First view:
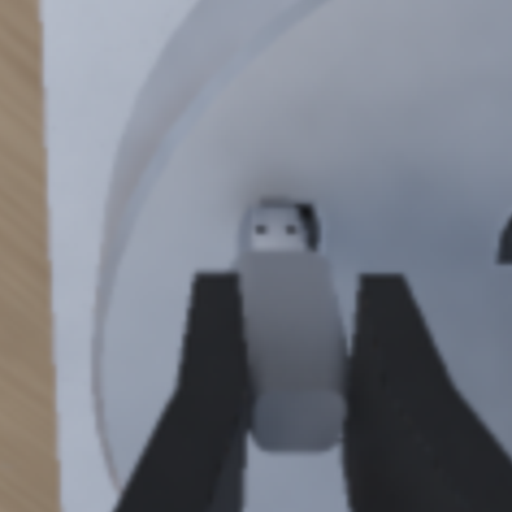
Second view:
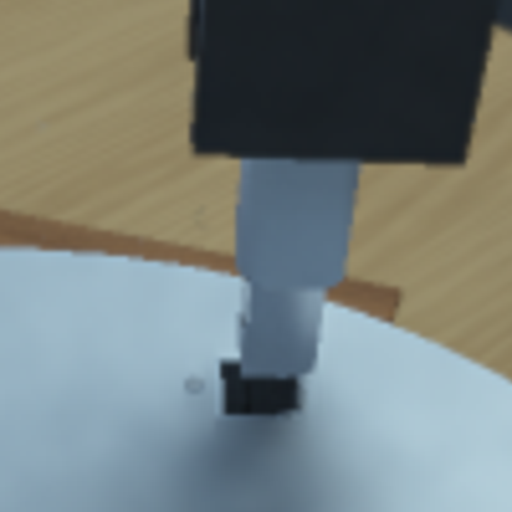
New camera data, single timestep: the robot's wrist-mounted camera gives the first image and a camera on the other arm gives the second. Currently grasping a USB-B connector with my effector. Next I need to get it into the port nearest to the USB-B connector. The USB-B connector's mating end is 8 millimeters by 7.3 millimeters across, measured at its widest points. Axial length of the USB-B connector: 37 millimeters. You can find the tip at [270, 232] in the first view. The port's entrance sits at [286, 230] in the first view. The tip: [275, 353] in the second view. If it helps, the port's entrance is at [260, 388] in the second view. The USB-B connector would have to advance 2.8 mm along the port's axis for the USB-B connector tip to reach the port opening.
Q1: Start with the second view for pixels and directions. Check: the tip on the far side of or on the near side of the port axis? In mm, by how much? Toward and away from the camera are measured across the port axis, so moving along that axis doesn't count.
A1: far side, 2.3 mm
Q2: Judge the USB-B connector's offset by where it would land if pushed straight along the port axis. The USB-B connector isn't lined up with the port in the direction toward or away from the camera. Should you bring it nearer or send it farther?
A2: Nearer
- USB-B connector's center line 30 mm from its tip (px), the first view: [292, 380]
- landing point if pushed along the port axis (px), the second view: [273, 375]
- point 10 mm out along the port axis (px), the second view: [268, 307]
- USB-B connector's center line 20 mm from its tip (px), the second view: [297, 186]
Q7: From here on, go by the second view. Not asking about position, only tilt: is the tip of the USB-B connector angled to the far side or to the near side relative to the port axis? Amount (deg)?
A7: far side, 2°
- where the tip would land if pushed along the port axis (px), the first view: [269, 220]
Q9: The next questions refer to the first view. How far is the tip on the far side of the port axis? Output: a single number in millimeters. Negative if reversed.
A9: -1.7
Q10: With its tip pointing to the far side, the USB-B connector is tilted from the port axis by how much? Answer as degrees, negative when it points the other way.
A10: 0
